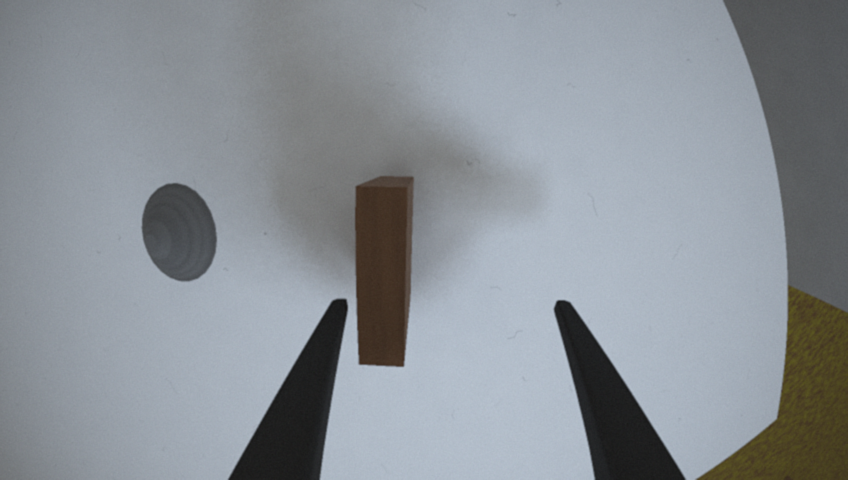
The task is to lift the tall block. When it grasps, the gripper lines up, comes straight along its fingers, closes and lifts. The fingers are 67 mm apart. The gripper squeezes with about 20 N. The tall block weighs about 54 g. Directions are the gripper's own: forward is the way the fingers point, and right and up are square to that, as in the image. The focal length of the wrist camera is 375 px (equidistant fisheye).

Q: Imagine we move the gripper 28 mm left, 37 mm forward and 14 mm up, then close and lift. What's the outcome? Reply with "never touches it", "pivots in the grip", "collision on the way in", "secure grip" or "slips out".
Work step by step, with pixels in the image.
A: Open fingertips: (289, 205) and (466, 206)
Their height above the table: 64 mm
Way in: clear.
The fingers overlap it by 14 mm from their tips.
Width at the pads: 17 mm
Once gripped, the pads press on it head-on.
Weight: about 54 g
Center of mass: (389, 256)
The pads can hold that.
Answer: secure grip

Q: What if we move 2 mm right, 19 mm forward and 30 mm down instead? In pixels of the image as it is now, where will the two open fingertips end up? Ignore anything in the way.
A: (368, 321) and (530, 321)

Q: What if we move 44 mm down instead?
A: (362, 376) and (526, 376)
